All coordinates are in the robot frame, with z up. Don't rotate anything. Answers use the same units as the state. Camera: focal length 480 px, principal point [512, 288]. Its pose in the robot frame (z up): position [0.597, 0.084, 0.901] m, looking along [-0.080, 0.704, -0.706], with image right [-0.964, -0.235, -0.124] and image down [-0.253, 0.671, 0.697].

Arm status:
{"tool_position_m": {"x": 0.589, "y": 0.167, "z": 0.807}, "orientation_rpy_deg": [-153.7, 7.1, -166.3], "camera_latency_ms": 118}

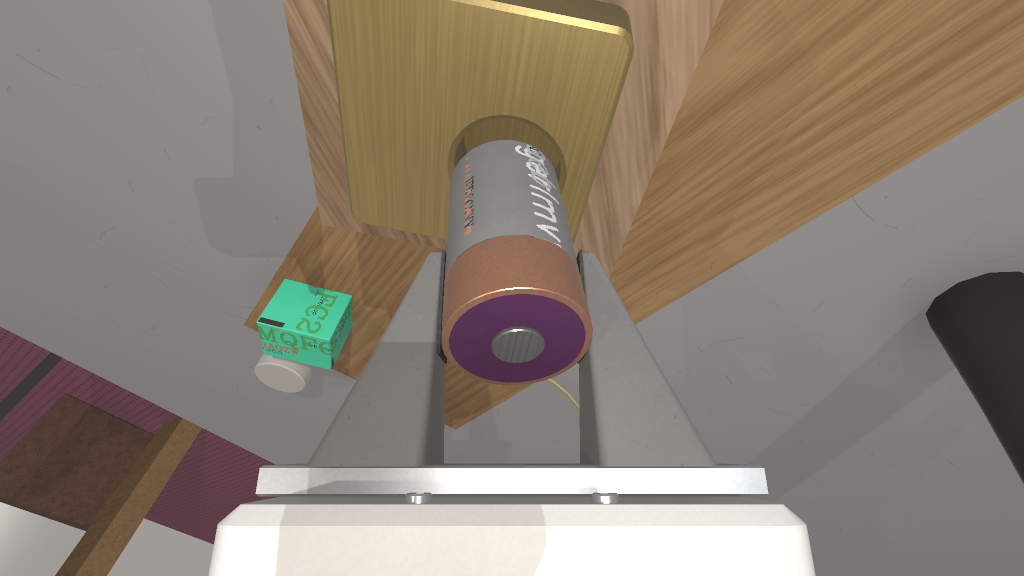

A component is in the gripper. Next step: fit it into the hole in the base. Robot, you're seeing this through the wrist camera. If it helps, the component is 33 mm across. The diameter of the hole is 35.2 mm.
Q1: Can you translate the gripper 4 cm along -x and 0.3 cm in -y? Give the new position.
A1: {"x": 0.549, "y": 0.164, "z": 0.807}

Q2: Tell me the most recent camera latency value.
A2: 118 ms
